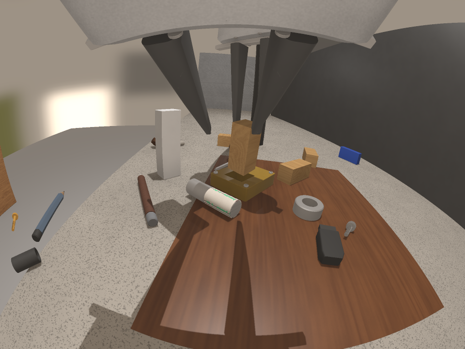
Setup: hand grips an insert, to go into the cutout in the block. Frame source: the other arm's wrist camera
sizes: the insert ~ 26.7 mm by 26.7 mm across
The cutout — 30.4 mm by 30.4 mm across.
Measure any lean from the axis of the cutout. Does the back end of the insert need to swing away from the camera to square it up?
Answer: Yes

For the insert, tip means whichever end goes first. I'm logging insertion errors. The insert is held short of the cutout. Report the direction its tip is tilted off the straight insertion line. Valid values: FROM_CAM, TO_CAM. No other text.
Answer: FROM_CAM

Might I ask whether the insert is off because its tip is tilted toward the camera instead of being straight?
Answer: No
